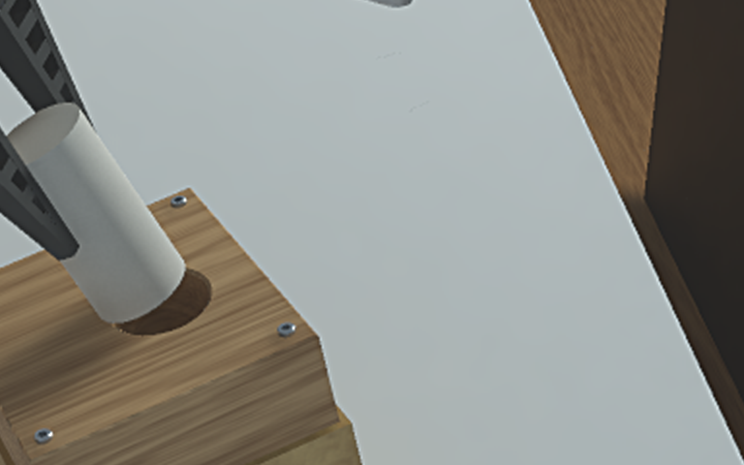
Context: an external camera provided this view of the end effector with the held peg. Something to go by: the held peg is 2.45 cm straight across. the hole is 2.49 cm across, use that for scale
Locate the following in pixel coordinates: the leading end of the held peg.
[141, 287]

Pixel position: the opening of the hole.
[158, 300]

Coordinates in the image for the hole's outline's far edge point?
[149, 272]

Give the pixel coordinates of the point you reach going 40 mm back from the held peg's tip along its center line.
[54, 163]

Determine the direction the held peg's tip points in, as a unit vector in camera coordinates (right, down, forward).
[0.54, 0.77, 0.34]

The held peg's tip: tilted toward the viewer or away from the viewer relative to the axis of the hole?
toward

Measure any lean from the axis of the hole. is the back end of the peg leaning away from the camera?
yes

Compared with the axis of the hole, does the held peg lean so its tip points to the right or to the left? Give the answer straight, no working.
right

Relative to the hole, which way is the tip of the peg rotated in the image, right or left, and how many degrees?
Right, 16 degrees

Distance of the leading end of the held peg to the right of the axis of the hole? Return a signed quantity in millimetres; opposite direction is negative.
-3.2

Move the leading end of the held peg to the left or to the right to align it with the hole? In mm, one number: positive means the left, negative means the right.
-3.2

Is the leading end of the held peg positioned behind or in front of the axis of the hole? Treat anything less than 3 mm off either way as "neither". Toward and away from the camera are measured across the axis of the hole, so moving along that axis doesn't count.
neither
